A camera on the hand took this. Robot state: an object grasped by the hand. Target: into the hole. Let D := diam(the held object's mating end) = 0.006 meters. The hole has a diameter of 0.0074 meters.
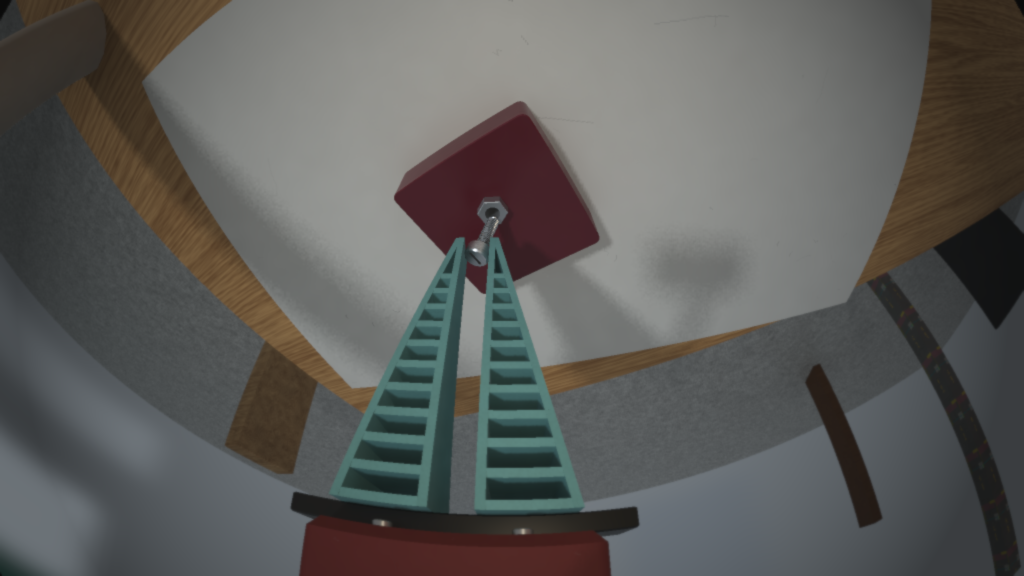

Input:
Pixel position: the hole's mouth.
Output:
(492, 213)

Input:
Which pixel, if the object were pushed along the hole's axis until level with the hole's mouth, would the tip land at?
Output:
(493, 219)

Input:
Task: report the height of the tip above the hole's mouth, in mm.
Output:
1.1

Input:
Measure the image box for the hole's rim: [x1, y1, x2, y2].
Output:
[485, 207, 500, 220]

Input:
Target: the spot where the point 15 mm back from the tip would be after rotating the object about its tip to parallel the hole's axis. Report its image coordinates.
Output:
(493, 238)

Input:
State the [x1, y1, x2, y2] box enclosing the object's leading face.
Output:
[488, 216, 499, 225]

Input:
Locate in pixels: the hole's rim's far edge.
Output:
(492, 220)

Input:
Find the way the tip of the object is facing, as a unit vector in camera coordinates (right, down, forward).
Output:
[0.28, -0.78, 0.55]

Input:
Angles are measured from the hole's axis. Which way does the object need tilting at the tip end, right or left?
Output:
Left

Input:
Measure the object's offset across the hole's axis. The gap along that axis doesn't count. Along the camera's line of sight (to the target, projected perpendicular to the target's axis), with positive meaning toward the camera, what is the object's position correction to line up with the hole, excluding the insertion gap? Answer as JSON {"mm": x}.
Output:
{"mm": 3.3}

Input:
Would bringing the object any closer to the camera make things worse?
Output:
No

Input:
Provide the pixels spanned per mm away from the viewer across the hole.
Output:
1.7

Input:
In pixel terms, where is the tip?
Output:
(493, 220)

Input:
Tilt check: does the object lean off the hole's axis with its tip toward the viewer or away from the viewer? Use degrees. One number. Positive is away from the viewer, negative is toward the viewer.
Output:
-11.2

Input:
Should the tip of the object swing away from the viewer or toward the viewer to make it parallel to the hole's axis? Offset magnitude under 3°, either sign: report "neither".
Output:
away
